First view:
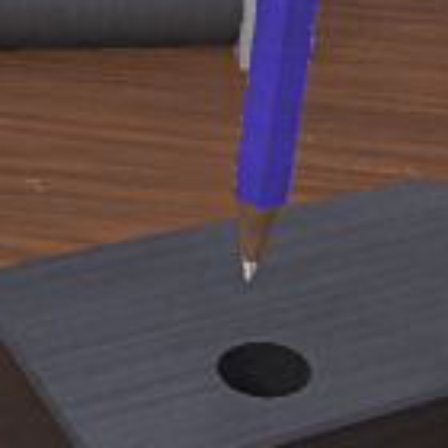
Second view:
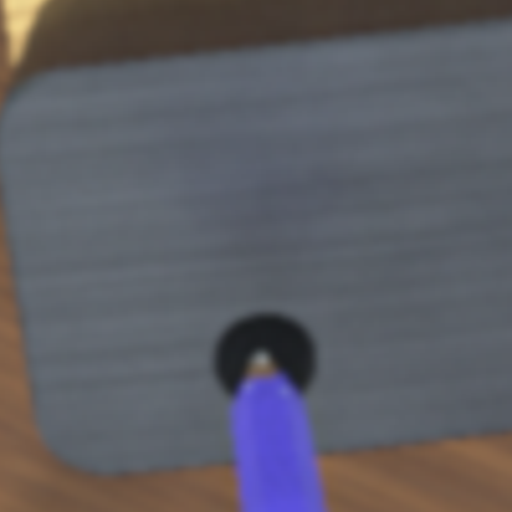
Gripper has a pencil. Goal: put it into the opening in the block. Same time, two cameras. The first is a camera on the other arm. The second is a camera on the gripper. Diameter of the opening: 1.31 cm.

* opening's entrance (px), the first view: [264, 369]
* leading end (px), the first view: [248, 278]
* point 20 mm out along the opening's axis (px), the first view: [275, 243]
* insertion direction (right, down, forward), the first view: [-0.07, 0.83, 0.55]
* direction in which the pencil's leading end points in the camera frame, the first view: [-0.12, 0.83, 0.55]
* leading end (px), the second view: [259, 358]
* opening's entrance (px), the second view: [265, 360]
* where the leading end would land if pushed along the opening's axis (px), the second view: [257, 320]
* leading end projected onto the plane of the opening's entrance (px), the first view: [242, 348]

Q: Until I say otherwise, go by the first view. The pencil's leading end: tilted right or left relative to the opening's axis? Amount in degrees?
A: 3° left

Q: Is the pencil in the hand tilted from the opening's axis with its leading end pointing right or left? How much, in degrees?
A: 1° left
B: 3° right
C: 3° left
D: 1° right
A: C

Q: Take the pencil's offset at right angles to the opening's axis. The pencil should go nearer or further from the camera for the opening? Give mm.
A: Nearer, 4.5 mm.
